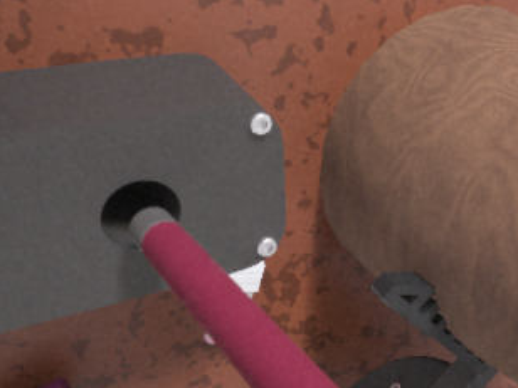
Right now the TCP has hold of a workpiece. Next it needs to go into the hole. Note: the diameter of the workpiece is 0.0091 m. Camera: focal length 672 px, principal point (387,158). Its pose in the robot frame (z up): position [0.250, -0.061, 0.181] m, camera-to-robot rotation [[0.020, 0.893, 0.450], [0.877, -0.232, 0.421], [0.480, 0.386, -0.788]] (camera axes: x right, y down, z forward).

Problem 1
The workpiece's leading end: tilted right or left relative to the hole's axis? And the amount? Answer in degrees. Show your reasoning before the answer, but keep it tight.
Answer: Leading end at (149,225)
50 mm back along its center line: (254,343)
If it were straight, that would be at (213,374)
The difference has a component of 49.3 px right
At about 6.69 px/mm, that's 49.3 / 6.69 = 7.4 mm
Its back end leans asin(7.4 / 50) = 9° that way, so its leading end points left
=> 9 degrees left
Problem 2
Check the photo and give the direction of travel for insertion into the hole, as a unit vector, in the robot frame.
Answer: [0.00, 0.00, -1.00]
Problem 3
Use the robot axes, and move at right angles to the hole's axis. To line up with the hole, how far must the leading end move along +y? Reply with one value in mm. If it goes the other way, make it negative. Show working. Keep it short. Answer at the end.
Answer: Move right ≈ -0.6 mm, along [-0.16, 0.99, 0.00]
Move to the far side ≈ -0.2 mm, along [0.99, 0.16, 0.00]
y: -0.6 × 0.99 + -0.2 × 0.16 = -0.6 mm
=> -0.6
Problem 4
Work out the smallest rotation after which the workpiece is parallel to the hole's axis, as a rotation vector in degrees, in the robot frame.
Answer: [8, 3, 0]
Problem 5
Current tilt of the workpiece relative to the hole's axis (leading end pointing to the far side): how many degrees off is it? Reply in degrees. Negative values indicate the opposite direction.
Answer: 2
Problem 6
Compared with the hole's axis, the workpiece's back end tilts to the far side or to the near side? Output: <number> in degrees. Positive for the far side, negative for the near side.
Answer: -2
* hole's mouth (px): (141,215)
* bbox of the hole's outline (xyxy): [100, 180, 180, 248]
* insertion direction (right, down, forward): [-0.48, -0.39, 0.79]
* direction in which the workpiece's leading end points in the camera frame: [-0.60, -0.30, 0.74]
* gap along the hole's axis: 5.1 mm
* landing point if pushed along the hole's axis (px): (144,214)
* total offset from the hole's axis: 0.6 mm
